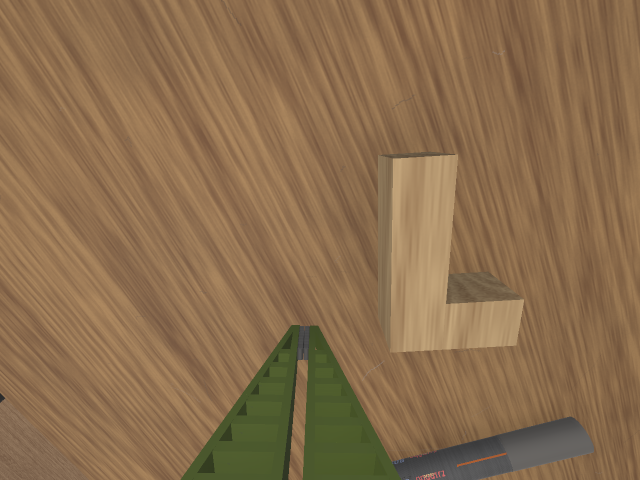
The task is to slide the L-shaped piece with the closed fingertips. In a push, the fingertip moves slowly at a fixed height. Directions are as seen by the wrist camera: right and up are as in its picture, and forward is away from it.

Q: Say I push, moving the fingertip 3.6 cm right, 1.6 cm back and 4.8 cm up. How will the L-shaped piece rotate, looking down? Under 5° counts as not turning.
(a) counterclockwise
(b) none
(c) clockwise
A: c

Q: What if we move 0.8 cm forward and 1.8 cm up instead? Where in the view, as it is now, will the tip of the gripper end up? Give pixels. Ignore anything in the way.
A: [305, 284]

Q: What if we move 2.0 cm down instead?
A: [304, 378]

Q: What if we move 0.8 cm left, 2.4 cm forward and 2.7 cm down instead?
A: [290, 370]
